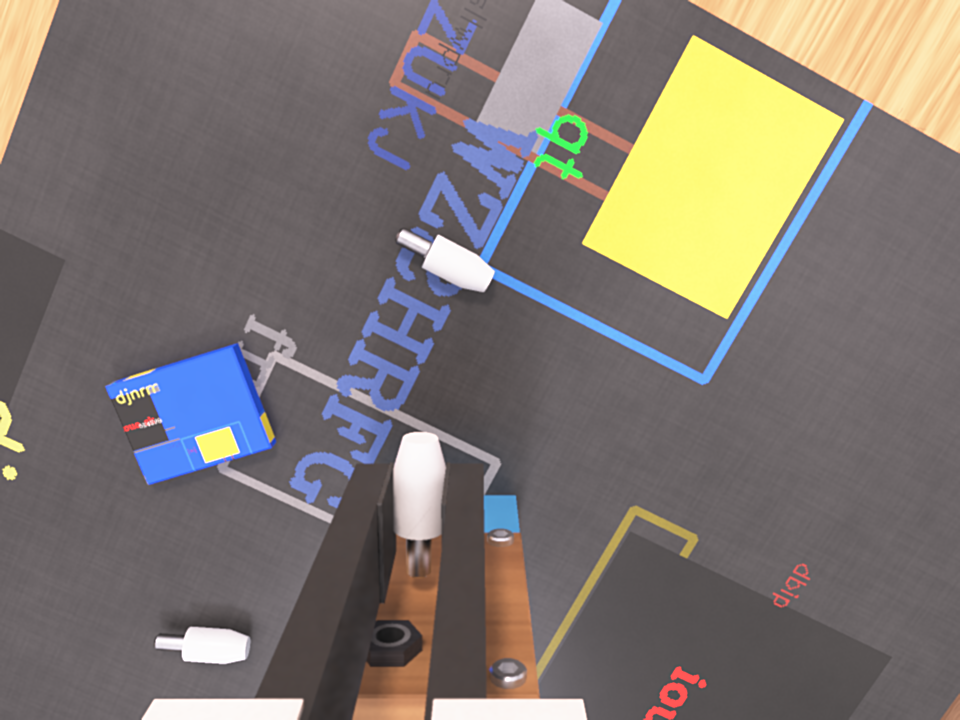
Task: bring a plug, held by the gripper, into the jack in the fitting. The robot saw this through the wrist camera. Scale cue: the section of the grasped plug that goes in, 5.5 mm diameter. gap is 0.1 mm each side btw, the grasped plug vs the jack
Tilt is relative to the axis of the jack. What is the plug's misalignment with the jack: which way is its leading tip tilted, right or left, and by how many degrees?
Left, 1.7 degrees

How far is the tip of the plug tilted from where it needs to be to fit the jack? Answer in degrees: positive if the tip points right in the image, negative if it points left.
-1.7°

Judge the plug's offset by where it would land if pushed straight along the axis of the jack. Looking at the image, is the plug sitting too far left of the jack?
No

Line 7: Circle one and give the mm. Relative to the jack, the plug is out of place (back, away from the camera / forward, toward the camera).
Back, away from the camera, 18 mm

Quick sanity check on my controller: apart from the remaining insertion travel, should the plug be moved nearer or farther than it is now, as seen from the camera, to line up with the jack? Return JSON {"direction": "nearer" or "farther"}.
{"direction": "nearer"}

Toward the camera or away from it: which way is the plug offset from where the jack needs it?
Away
